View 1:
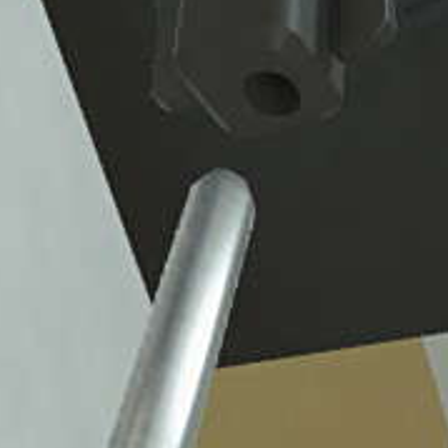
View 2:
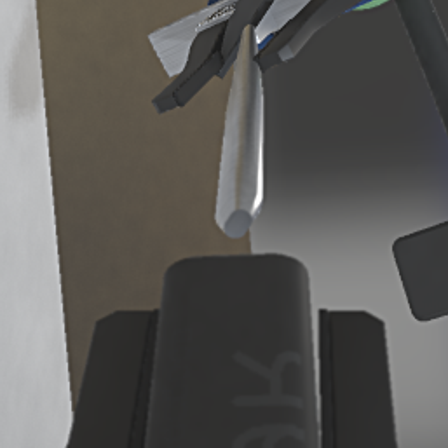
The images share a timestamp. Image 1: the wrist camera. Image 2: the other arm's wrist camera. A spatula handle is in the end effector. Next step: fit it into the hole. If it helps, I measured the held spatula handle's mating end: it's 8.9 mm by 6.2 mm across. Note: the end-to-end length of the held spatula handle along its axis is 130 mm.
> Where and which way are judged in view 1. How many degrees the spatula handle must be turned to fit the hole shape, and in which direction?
33° clockwise
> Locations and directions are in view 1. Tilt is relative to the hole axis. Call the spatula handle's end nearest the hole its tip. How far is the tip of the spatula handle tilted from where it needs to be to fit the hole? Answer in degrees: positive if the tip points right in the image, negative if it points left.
+7°
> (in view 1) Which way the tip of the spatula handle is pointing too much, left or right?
It points too much to the right.
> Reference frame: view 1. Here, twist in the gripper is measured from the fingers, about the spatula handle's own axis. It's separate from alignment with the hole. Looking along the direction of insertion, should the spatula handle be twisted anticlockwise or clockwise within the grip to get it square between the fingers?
anticlockwise
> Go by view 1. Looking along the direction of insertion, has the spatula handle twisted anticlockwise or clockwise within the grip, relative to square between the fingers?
clockwise
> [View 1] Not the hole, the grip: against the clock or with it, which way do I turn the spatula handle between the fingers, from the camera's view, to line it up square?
against
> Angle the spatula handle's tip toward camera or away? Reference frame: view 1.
toward
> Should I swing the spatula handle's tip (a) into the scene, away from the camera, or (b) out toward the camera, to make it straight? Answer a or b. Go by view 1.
b
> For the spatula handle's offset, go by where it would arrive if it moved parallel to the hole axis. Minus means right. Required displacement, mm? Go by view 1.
-4.8 mm
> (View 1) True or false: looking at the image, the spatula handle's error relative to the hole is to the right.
False
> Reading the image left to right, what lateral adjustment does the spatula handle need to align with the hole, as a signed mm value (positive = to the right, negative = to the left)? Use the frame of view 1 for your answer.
+4.8 mm
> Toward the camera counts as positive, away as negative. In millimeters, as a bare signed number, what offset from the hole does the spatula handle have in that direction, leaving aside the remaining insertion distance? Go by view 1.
3.3
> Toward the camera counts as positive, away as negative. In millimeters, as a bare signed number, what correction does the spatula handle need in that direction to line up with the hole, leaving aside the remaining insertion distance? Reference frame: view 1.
-3.3
